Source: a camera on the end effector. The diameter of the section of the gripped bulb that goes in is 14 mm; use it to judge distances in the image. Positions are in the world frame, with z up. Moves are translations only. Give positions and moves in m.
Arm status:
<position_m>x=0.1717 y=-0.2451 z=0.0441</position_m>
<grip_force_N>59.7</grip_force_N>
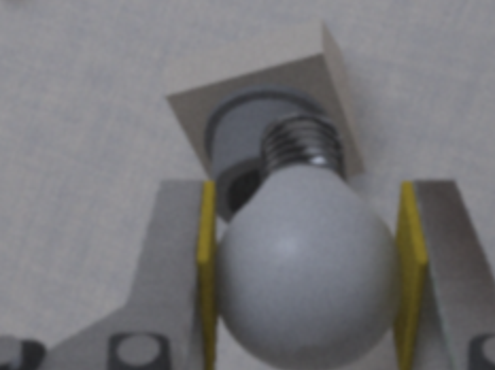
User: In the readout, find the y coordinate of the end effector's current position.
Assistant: -0.2451
